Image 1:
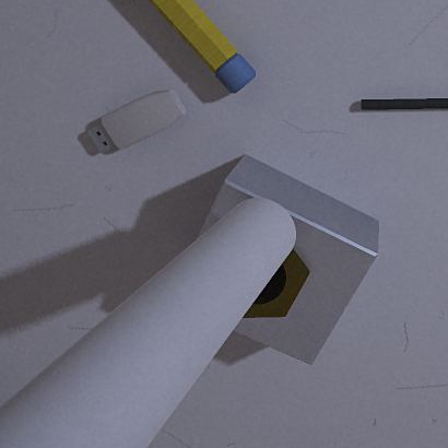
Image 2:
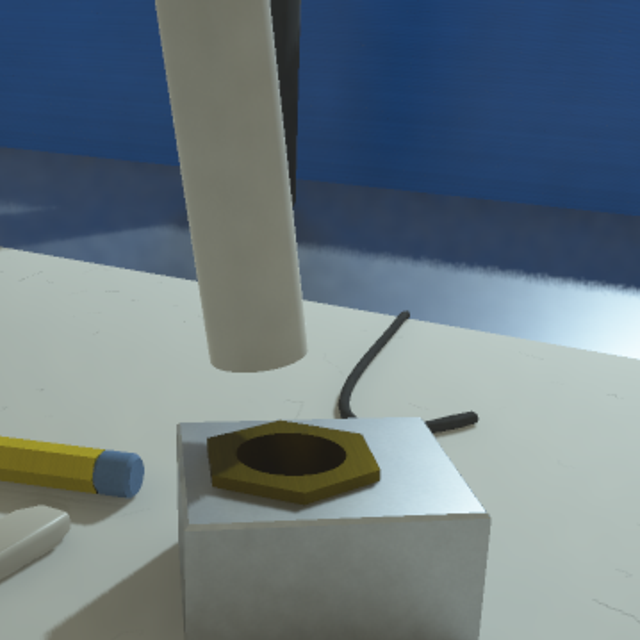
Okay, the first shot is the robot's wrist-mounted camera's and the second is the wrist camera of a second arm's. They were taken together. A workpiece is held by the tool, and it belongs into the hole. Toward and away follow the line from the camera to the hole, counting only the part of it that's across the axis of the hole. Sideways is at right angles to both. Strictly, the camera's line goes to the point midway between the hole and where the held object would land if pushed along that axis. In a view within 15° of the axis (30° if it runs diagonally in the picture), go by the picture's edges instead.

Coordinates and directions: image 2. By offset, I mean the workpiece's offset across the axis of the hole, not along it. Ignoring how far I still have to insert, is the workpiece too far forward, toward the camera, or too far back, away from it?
It's too far back.
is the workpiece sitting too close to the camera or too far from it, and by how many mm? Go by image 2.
too far from the camera, 21 mm
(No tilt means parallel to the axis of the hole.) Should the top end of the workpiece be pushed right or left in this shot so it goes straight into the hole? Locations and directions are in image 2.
Right.
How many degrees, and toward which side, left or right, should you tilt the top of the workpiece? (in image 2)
8 degrees, right
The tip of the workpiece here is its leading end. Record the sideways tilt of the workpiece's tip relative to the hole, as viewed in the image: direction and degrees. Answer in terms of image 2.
Right, 8°
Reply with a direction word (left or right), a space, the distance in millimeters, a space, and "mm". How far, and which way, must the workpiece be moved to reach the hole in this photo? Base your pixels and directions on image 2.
right 6 mm
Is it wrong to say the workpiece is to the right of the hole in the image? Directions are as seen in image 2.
Yes
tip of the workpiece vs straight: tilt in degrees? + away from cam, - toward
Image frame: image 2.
+3°
